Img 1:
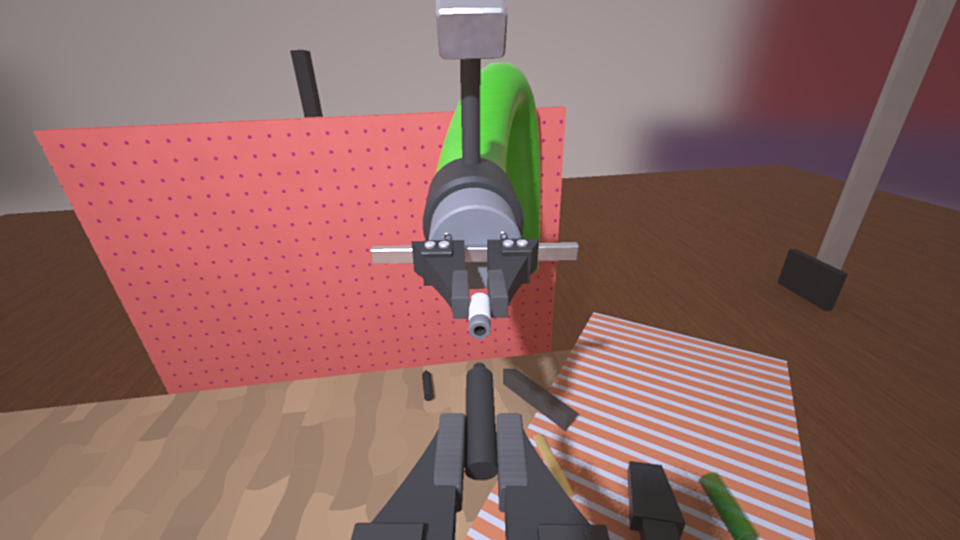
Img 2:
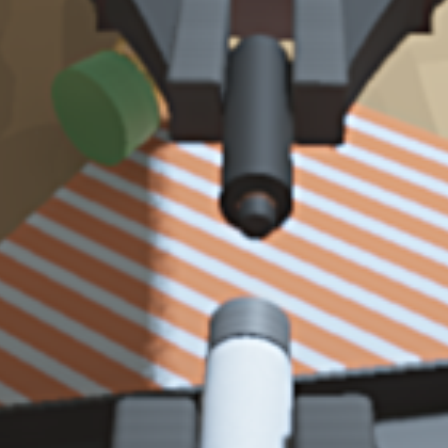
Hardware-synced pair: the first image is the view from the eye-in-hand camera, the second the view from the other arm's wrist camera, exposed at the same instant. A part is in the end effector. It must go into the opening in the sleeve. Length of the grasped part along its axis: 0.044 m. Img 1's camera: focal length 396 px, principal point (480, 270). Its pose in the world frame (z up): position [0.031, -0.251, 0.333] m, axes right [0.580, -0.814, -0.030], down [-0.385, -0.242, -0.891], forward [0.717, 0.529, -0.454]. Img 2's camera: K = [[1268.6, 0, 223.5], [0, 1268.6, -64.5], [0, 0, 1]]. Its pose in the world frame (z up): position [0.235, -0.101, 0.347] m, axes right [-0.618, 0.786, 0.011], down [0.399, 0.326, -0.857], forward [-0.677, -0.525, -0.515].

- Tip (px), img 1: (479, 366)
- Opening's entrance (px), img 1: (479, 330)
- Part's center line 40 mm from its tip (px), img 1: (481, 459)
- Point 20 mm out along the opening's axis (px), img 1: (479, 361)
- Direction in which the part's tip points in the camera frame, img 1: [-0.02, -0.55, 0.83]
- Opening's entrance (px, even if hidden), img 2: (249, 324)
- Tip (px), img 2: (255, 227)
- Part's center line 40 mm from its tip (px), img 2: (258, 75)
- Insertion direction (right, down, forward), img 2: [-0.05, 0.48, -0.88]
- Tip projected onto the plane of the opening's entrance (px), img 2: (251, 339)
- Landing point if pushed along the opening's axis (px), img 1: (479, 335)
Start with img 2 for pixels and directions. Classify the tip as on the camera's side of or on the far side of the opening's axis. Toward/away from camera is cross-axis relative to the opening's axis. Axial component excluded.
Far side
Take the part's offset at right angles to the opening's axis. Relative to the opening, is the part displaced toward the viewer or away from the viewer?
Away from the viewer
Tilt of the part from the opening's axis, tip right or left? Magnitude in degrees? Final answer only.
Right, 1 degree
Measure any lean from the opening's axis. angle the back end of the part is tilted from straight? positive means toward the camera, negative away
-4°
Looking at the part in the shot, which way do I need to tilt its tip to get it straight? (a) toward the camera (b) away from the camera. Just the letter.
b
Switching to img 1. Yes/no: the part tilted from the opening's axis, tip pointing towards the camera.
Yes
